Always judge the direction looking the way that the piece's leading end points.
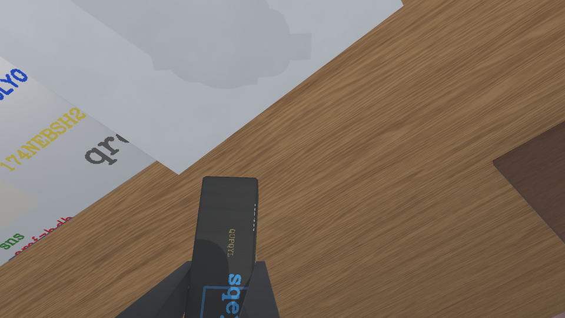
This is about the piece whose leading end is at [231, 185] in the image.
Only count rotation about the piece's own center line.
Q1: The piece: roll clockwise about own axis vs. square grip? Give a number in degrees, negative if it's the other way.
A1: +5
